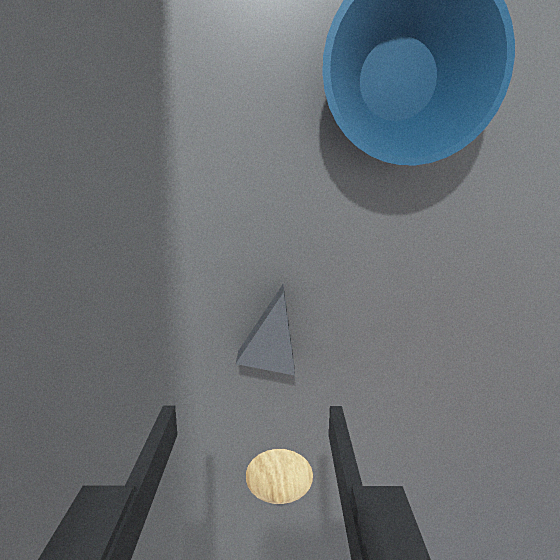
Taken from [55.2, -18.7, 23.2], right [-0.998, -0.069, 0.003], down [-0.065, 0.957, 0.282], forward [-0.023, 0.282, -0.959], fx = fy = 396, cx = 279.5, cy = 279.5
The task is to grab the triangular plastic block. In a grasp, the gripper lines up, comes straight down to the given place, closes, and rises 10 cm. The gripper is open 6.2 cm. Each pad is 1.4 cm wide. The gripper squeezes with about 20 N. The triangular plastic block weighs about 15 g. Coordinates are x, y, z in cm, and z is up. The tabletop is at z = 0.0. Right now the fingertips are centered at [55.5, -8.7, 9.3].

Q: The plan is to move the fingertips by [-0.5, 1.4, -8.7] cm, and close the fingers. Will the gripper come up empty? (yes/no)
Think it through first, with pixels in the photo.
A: Open fingertips: [219, 352] and [317, 352]
Their height above the table: 0.6 cm
Way in: clear.
The fingers overlap it by 1.1 cm from their tips.
Width at the pads: 3.5 cm
Once gripped, the pads press on it about 5° from head-on.
Weight: about 15 g
Center of mass: [271, 338], 1.2 cm horizontally from the middle of where it's gripped
The pads can hold that.
Answer: no

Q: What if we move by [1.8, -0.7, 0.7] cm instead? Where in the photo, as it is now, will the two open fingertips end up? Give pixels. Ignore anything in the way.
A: [126, 411] and [287, 411]

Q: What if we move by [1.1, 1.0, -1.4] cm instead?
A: [159, 418] and [297, 418]

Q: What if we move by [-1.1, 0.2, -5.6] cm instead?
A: [223, 358] and [336, 359]

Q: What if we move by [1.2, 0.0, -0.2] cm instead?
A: [148, 413] and [298, 414]
